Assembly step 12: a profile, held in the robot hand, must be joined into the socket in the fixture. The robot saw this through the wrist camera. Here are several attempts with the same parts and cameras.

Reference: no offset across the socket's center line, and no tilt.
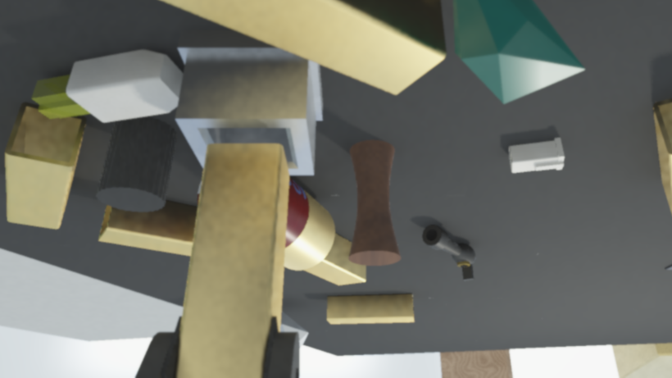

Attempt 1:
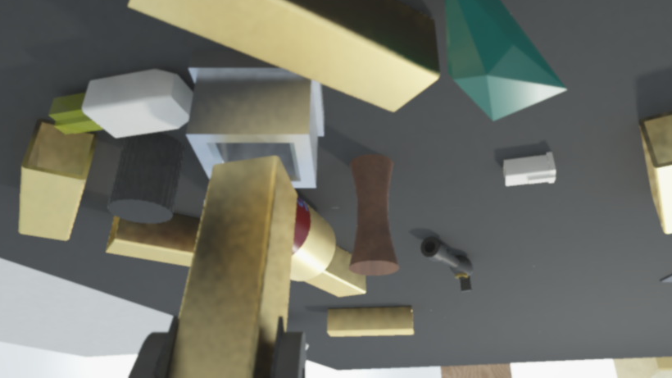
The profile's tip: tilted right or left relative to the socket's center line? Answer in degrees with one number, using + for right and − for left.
+2
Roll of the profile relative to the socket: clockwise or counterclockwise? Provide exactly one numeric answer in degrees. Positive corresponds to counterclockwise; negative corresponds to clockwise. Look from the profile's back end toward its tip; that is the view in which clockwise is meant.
+12
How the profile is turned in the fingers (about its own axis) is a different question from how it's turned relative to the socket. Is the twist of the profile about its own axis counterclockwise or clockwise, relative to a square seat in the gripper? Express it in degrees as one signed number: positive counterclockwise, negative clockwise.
+12
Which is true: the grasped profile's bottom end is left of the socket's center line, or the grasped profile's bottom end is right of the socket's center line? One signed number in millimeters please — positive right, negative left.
+0.3
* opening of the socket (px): [257, 163]
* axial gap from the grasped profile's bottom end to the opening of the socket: 4.8 mm

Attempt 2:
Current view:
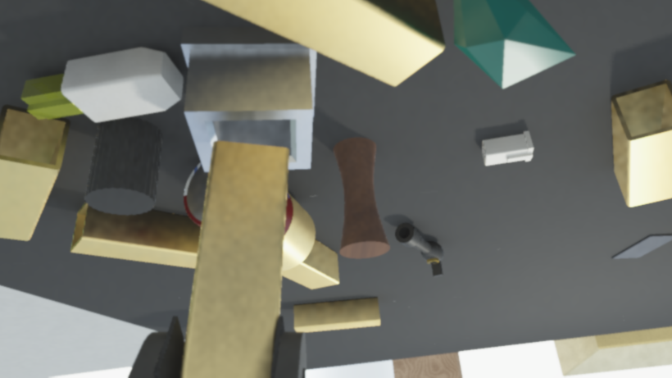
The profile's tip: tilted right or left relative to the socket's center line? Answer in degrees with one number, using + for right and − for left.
+4
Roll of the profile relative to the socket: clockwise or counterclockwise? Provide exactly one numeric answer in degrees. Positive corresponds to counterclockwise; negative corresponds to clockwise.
-8
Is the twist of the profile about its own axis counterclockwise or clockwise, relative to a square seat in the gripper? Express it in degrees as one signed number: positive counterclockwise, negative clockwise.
-13
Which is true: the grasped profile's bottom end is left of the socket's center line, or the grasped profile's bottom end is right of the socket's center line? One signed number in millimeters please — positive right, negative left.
-1.1
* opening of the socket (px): [254, 143]
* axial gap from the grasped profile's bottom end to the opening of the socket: 7.1 mm

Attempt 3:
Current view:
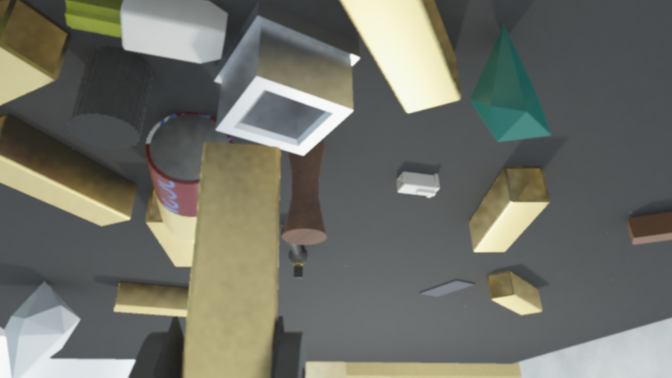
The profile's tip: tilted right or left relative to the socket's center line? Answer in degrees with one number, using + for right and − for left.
-2
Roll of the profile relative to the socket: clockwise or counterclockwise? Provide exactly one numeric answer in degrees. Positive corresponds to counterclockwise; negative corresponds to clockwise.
+21
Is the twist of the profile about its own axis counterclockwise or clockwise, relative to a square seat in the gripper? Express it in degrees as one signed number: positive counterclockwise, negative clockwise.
-12
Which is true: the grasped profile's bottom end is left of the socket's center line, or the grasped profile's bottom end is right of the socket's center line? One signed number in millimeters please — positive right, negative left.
-11.4
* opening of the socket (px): [282, 120]
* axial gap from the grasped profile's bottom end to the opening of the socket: 23.1 mm

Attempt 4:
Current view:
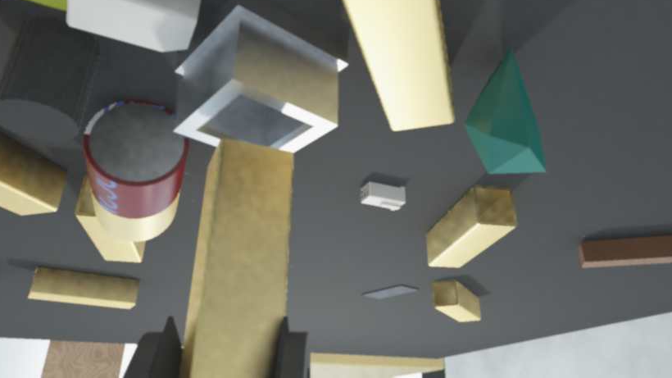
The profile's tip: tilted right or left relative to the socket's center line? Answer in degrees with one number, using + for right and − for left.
0
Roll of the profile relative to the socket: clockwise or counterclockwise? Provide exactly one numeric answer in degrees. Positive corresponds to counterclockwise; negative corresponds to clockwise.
+18
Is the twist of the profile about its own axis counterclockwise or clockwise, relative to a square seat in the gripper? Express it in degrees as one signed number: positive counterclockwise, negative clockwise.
-24
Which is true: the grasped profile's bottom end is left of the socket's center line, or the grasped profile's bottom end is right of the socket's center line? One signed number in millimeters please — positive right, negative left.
-0.5
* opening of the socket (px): [254, 128]
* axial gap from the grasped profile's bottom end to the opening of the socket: 8.9 mm

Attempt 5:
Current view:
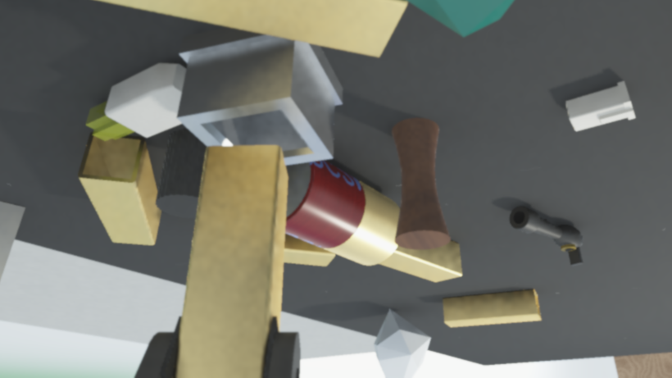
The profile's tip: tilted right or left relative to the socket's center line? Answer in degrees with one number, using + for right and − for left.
-1
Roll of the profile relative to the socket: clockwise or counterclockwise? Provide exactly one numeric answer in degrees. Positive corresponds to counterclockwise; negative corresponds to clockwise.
-17
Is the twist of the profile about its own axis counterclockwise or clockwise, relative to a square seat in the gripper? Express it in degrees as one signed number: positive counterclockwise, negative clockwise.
0
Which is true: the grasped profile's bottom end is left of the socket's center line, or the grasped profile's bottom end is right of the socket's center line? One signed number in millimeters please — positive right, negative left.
-2.2
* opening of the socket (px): [259, 139]
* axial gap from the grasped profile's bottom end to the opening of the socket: 7.5 mm
